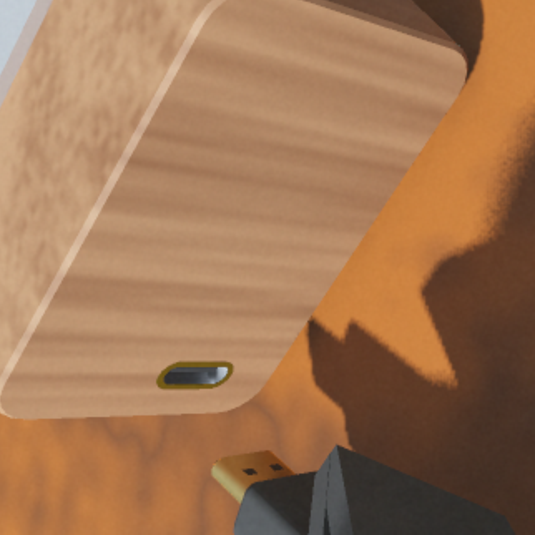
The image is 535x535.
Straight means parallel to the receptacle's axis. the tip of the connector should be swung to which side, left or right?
right
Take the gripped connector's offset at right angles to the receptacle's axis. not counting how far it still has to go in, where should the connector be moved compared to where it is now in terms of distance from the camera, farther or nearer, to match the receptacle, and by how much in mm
nearer, 0.9 mm
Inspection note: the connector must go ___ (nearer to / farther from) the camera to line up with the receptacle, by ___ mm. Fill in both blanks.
Nearer to, 0.9 mm
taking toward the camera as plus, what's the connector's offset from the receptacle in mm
-0.9 mm
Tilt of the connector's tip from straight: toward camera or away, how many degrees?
Away, 10°
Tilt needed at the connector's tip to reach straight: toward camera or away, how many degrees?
Toward, 10°
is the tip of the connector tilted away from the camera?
yes
